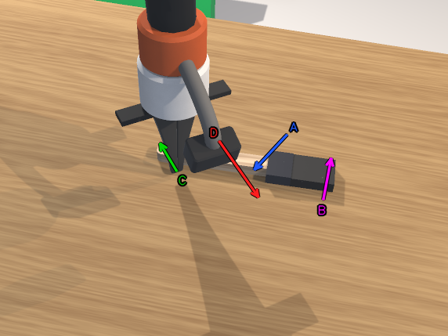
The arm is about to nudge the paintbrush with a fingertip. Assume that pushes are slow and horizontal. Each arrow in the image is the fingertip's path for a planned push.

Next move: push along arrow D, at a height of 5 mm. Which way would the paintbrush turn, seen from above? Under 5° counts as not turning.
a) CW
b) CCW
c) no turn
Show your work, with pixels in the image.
The push goes from (219, 141) to (258, 196).
In the image, it goes mostly down.
The center of mass is at (259, 165).
The push's line passes left of the center of mass.
Pushing down, left of the center of mass, turns it counterclockwise.
Answer: b
